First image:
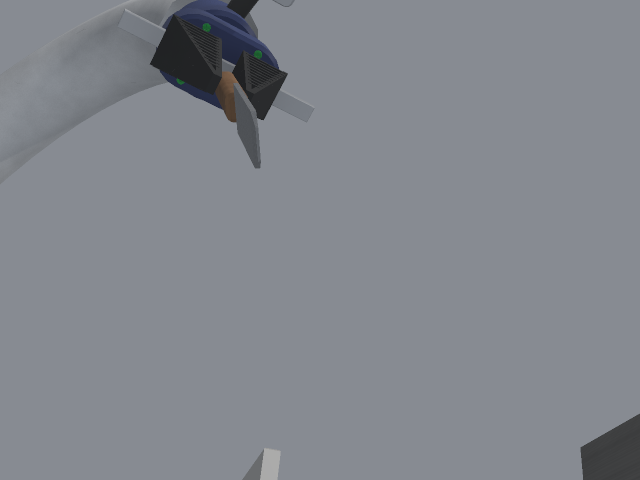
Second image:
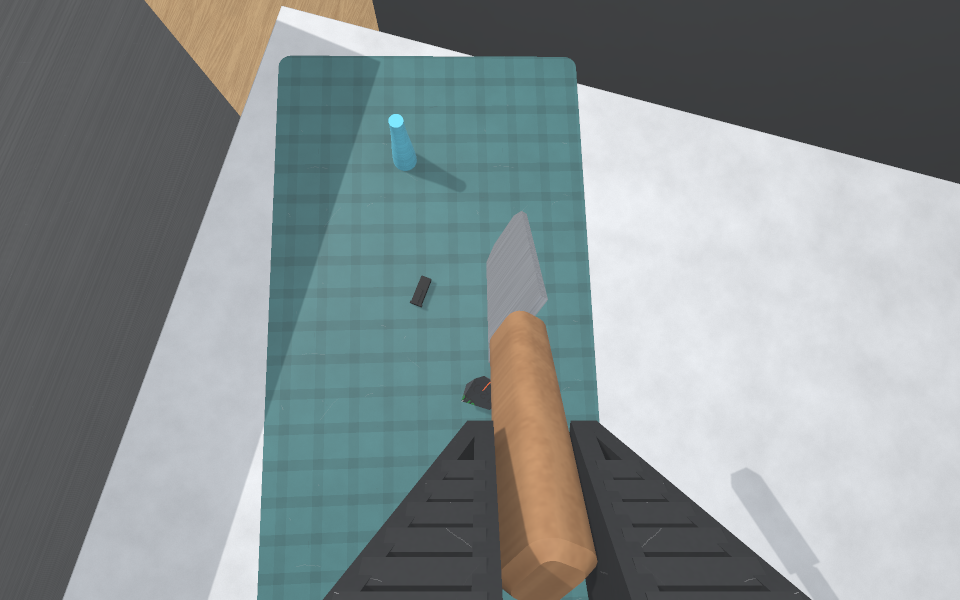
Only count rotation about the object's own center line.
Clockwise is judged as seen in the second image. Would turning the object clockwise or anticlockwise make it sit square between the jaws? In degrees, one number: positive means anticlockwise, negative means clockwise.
+32
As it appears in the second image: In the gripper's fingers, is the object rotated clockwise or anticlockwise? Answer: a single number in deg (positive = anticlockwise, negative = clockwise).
-32
